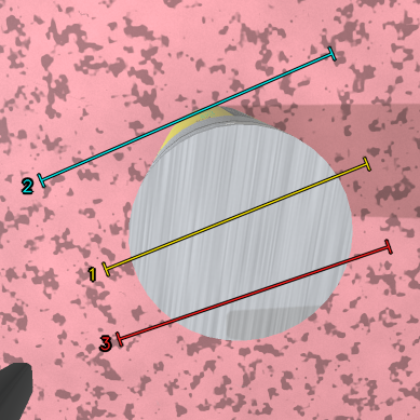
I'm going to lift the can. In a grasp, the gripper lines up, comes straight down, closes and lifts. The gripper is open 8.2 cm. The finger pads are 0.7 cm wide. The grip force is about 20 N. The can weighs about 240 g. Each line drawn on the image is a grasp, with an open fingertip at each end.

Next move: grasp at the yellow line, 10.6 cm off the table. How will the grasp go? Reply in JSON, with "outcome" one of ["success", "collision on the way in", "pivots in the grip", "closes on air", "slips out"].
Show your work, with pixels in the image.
Open fingertips: [105, 269] and [367, 163]
Way in: clear.
The fingers overlap it by 2.8 cm from their tips.
Width at the pads: 5.2 cm
Once gripped, the pads press on it head-on.
Weight: about 240 g
Center of mass: [223, 184], 0.3 cm horizontally from the middle of where it's gripped
The pads can hold that.
Answer: {"outcome": "success"}
